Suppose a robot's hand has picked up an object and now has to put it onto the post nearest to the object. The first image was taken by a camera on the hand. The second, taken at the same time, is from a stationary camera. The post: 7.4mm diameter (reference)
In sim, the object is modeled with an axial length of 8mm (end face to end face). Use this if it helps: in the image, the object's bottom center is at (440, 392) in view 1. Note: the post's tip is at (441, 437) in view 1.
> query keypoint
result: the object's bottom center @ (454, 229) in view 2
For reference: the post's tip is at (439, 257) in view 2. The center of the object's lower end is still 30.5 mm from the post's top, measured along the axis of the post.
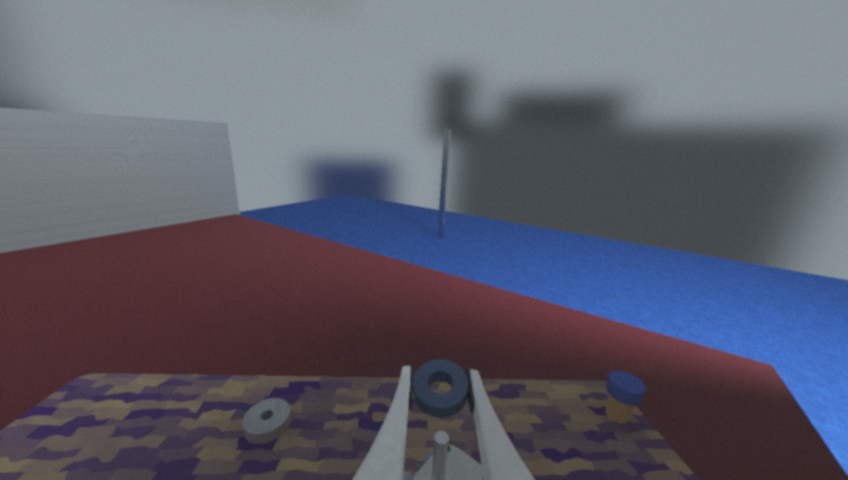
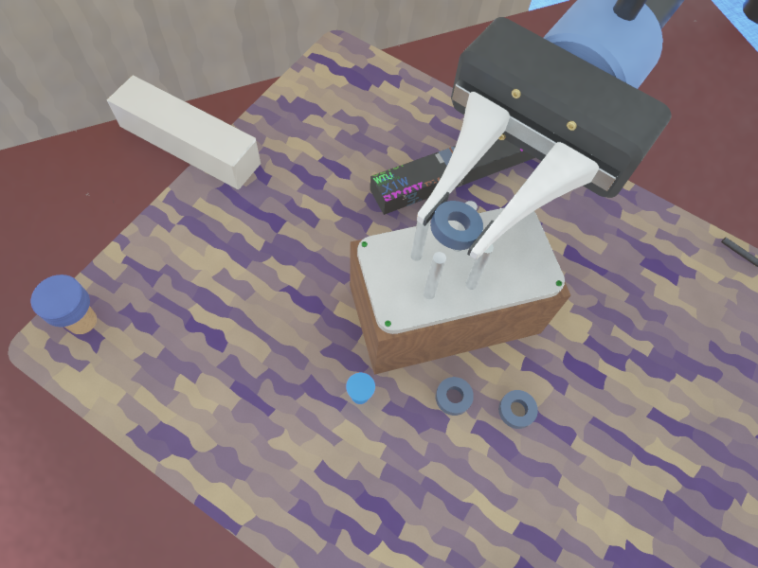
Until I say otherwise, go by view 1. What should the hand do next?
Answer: Swing the object's rear end 3° to the right and 11° away from the viewer, pivoting on its bottom. Move the object 3 mm to the right and 2 mm away from the viewer. Then guide it straight on.
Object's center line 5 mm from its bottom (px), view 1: (440, 385)
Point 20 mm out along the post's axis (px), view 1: (444, 406)
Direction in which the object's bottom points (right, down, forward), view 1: [0.03, 0.87, 0.49]
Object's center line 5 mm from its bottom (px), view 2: (457, 223)
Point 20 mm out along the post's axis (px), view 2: (444, 239)
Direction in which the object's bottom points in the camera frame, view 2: [-0.22, 0.52, 0.82]
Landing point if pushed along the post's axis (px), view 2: (445, 258)
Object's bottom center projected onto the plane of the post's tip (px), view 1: (436, 440)
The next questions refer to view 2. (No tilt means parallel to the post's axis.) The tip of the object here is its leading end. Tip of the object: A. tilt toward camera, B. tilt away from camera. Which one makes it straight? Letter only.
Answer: B
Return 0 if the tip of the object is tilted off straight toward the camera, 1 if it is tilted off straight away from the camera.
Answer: 0
